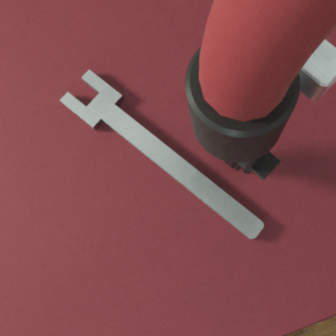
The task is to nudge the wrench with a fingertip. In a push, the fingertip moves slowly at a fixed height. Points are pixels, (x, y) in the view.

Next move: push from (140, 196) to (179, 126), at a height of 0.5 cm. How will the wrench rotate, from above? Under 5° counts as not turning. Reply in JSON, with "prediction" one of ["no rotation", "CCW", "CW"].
{"prediction": "CCW"}
